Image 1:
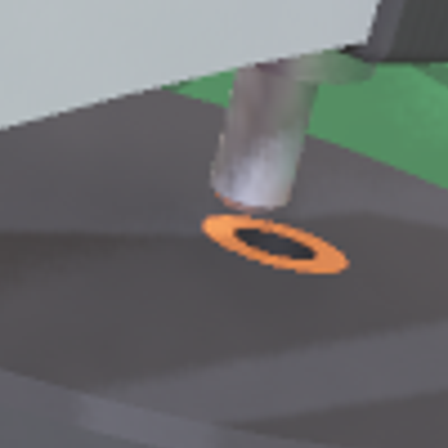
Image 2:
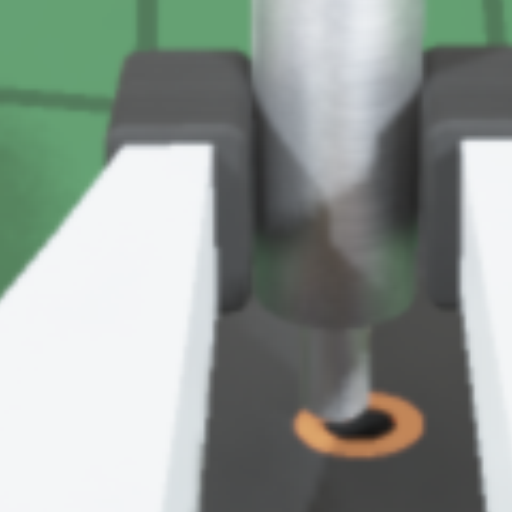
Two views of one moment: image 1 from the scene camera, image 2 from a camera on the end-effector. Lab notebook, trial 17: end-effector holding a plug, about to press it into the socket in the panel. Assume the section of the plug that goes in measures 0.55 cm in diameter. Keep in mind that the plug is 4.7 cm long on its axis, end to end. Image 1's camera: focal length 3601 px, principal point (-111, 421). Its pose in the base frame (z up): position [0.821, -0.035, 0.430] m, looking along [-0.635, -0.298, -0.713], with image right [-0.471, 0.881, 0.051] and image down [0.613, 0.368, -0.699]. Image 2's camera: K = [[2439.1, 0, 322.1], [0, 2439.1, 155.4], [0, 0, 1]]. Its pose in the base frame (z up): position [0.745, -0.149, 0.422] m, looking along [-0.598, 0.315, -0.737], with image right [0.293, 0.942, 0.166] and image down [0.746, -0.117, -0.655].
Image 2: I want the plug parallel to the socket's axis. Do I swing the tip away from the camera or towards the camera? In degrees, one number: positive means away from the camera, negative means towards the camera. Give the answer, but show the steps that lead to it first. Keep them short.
If it were straight, the plug would be seen about 61° from end-on
It's seen about 56° from end-on
Its tail end leans 61 - 56 = 5° towards the camera, so its tip points away from the camera
So: -5
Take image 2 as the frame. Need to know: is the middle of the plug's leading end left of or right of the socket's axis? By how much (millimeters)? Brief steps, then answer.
Tip at (333, 408), socket at (359, 424)
Gap along the axis ≈ 2.4 mm
Pushed straight in, it lands at (333, 435)
Its miss has a component of 26.1 px left
Scale that way ≈ 12.72 px/mm
Offset = 26.1 / 12.72 = 2.1 mm
So: left, 2.1 mm
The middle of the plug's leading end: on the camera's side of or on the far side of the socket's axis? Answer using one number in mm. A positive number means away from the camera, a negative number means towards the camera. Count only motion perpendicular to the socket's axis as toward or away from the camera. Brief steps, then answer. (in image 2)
Image 2: tip at (333, 408), socket at (359, 424)
Image 1: tip at (245, 202), socket at (275, 244)
Let g be the gap along the axis, d the offset away from image 2's camera, and s the offset to the right in image 2
s ≈ -2.0 mm
In image 2 it looks 1.2 mm out along the axis: 0.87 g + 0.49 d = 1.2
In image 1 it looks -2.7 mm across the axis (right is positive): 0.55 d + 0.83 s = -2.7
Solving: g = 2.4 mm, d = -1.9 mm
So: -1.9
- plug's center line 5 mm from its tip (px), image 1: (263, 133)
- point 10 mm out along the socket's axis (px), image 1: (316, 104)
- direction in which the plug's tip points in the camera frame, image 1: [-0.20, 0.89, 0.41]
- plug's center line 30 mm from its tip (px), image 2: (337, 60)
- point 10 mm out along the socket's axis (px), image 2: (358, 310)
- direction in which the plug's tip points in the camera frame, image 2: [-0.01, 0.89, 0.46]
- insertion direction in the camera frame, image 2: [0.01, 0.92, 0.39]
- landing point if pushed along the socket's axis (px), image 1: (236, 234)
